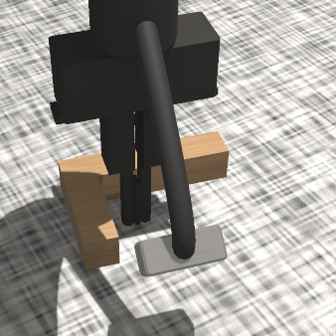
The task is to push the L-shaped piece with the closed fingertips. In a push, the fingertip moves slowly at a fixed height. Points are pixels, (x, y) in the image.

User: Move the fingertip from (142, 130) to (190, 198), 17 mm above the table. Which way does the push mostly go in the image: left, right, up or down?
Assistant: down

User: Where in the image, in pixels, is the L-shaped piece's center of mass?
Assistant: (127, 185)

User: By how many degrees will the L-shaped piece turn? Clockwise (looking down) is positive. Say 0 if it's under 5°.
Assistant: 43
